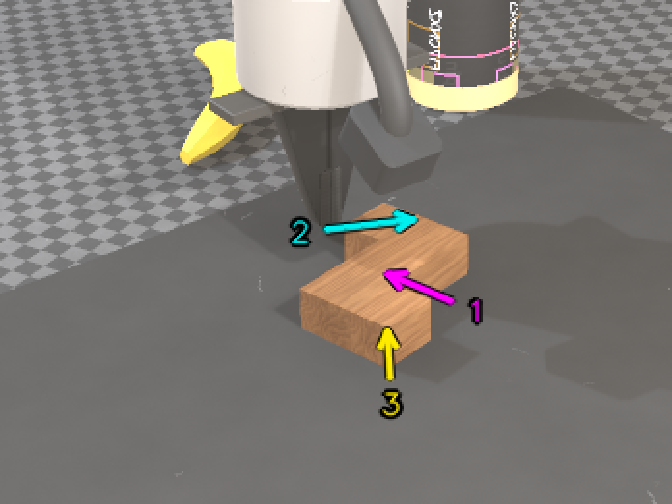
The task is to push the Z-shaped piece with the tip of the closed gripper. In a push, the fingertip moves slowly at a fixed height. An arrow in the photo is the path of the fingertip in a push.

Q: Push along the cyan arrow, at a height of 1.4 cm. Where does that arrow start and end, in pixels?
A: From (327, 229) to (412, 219)

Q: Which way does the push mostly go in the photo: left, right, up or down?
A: right

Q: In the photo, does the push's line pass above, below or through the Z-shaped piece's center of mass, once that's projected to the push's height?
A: Above it

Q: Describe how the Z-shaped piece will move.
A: It slides, and turns clockwise by about 20° (seen from above).
